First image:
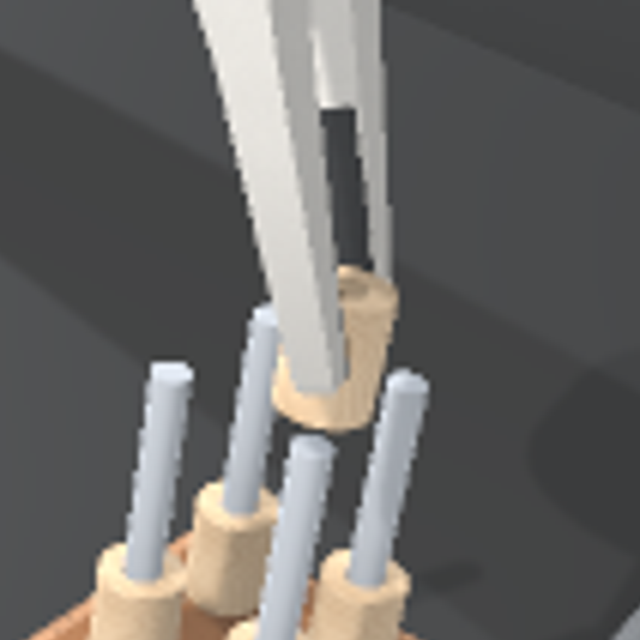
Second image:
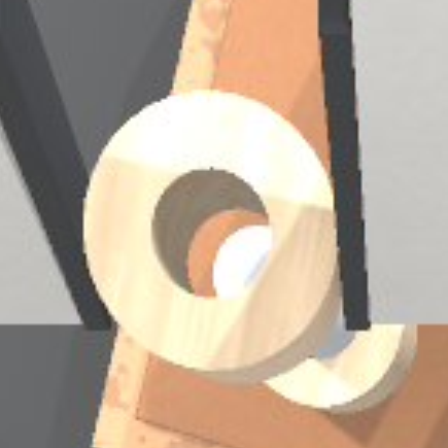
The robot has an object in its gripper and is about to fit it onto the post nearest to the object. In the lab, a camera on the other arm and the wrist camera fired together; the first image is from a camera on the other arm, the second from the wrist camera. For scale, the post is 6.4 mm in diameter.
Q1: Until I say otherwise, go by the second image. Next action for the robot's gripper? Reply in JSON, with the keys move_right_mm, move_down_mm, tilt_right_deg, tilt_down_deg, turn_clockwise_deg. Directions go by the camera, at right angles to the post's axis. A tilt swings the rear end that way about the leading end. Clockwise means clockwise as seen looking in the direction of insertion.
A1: {"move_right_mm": 0.2, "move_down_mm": -0.1, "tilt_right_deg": -4, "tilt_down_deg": 0, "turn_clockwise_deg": 0}
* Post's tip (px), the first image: [313, 446]
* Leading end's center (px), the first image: [321, 405]
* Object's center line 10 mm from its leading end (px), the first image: [334, 345]
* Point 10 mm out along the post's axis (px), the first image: [324, 390]
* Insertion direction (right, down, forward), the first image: [-0.12, 0.87, 0.48]
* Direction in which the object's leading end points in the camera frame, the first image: [-0.15, 0.89, 0.43]
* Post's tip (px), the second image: [258, 275]
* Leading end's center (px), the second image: [239, 265]
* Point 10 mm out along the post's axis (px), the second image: [236, 261]
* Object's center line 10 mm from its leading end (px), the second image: [225, 250]
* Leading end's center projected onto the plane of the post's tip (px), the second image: [255, 276]
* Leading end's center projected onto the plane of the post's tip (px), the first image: [312, 447]

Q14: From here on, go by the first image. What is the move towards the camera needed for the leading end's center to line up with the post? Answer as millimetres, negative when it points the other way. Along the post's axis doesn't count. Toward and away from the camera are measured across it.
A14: 0

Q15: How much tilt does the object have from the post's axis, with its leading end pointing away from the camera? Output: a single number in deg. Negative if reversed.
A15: -4

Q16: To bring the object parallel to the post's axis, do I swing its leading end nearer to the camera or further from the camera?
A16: Further
